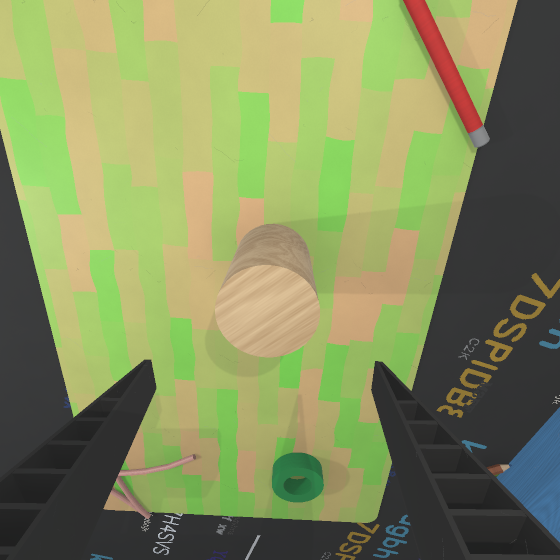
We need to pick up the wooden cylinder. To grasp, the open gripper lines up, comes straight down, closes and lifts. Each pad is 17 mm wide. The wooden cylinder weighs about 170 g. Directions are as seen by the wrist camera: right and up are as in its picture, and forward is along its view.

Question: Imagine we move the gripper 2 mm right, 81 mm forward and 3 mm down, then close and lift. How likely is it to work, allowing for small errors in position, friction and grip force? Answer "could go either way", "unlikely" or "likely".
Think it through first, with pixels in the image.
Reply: Open fingertips: (199, 345) and (343, 346)
Their height above the table: 73 mm
Way in: clear.
The fingers overlap it by 21 mm from their tips.
They meet a corner or a slope.
That's too steep for friction to hold.
Answer: unlikely

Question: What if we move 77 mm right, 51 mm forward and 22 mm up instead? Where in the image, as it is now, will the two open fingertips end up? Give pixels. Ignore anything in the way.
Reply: (310, 315) and (475, 316)

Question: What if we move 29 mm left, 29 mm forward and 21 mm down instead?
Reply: (120, 397) and (304, 398)
